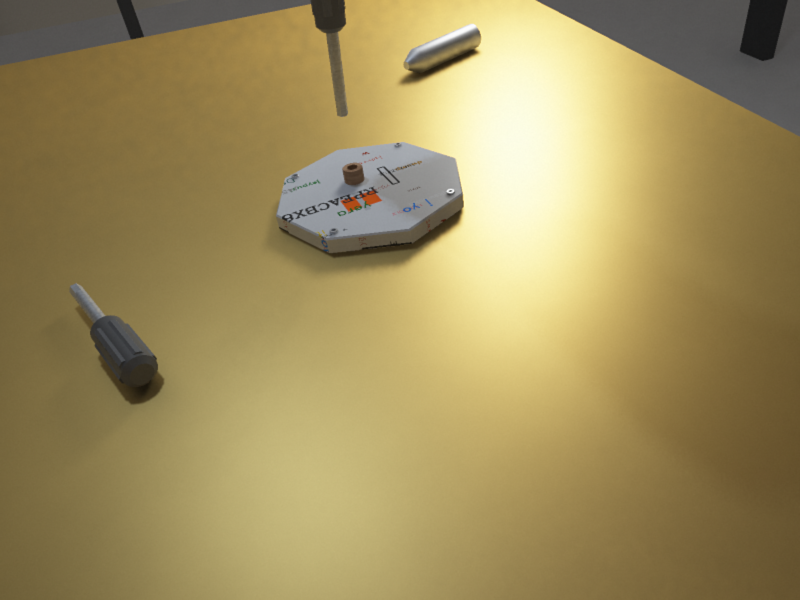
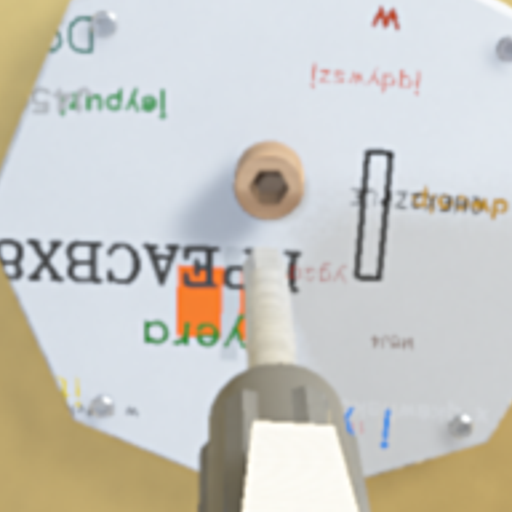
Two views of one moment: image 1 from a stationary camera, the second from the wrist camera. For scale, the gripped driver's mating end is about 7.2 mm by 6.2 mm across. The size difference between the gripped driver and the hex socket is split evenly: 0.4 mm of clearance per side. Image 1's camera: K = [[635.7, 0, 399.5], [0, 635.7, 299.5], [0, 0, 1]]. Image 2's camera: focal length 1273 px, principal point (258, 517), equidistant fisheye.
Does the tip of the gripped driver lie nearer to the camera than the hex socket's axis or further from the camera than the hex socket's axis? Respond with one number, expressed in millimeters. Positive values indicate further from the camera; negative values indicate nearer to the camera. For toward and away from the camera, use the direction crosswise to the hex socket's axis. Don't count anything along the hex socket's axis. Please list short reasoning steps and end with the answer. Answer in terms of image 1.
Image 1: tip at (342, 115), hex socket at (352, 167)
Image 2: tip at (264, 263), hex socket at (269, 187)
Let g be the gap along the axis, d the offset away from image 1's camera, and s the offset to the right in image 1
s ≈ 0.1 mm
In image 1 it looks 32.4 mm out along the axis: 0.9 g + 0.44 d = 32.4
In image 2 it looks 12.6 mm out along the axis: 0.29 g - 0.91 d + 0.29 s = 12.6
Solving: g = 37.0 mm, d = -2.0 mm
Answer: -2.0
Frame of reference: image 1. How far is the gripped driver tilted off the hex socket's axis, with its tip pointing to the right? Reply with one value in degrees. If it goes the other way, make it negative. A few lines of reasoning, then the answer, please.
Tip at (342, 115)
50 mm back along its center line: (331, 32)
If it were straight, that would be at (327, 32)
The difference has a component of 4.3 px to the right
At about 1.74 px/mm, that's 4.3 / 1.74 = 2.5 mm
Its tail end leans asin(2.5 / 50) = 3° that way, so its tip points to the left
Answer: -3
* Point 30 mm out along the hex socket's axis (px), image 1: (344, 124)
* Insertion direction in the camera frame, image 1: [0.12, 0.77, 0.62]
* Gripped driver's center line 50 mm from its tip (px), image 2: (275, 408)
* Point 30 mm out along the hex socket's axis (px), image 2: (267, 239)
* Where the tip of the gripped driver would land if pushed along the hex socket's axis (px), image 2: (266, 196)
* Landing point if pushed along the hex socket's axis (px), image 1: (352, 168)
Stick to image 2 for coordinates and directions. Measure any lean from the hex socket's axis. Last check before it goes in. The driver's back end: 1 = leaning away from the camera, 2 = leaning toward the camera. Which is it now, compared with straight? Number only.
1
